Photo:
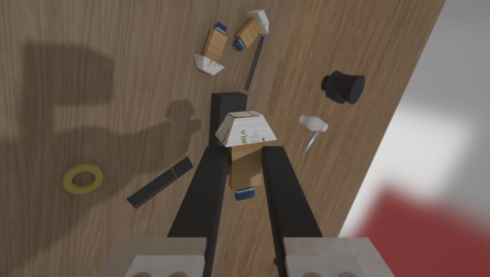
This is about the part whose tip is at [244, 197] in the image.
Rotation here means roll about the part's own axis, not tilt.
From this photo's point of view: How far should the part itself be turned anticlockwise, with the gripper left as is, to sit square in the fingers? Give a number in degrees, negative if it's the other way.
-22
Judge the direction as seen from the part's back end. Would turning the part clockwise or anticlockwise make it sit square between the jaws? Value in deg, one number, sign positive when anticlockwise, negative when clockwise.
-22
